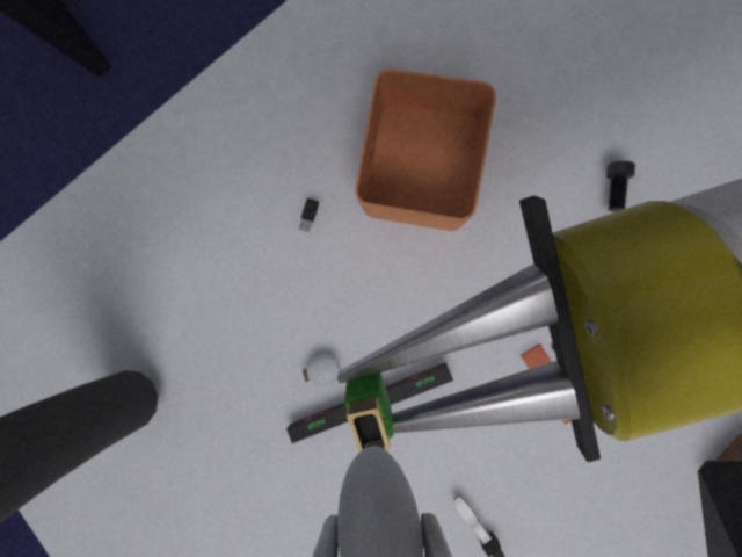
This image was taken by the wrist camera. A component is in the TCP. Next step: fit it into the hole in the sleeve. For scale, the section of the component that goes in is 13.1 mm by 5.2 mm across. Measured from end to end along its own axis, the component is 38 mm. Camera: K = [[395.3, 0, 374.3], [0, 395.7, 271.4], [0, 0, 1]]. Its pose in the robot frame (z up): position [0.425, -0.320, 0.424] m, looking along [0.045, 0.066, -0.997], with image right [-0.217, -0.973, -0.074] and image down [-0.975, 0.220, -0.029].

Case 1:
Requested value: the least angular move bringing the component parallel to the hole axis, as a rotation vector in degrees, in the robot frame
[0, 0, 0]
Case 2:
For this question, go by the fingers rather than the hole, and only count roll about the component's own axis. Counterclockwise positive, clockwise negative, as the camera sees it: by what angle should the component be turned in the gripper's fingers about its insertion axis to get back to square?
-13.1°
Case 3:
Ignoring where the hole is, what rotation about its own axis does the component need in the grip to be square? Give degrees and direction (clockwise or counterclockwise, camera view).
13.1° clockwise
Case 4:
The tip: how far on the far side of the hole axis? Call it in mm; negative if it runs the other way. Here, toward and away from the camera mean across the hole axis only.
-11.3
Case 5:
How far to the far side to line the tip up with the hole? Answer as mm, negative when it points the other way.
11.3
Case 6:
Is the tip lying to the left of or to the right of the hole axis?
Right
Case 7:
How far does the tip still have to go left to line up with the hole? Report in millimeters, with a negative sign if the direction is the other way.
3.2
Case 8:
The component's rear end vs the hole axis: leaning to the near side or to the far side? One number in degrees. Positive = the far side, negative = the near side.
0.3
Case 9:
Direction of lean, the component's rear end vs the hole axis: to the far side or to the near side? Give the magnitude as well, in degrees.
Far side, 0.3°
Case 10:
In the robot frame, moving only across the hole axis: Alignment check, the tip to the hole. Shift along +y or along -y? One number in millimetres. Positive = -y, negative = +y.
-5.6
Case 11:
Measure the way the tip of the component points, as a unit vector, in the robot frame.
[0.37, -0.01, -0.93]
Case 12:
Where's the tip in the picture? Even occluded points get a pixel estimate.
[379, 457]
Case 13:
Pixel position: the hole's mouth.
[369, 433]
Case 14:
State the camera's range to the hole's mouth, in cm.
15.1 cm
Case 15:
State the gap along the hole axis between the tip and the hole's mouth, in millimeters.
22.7 mm
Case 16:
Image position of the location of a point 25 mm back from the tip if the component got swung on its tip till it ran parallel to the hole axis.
[381, 541]
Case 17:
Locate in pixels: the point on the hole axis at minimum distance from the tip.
[368, 487]
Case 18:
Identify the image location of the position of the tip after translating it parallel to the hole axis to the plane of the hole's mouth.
[377, 406]
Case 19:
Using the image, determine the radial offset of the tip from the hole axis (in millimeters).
11.8 mm
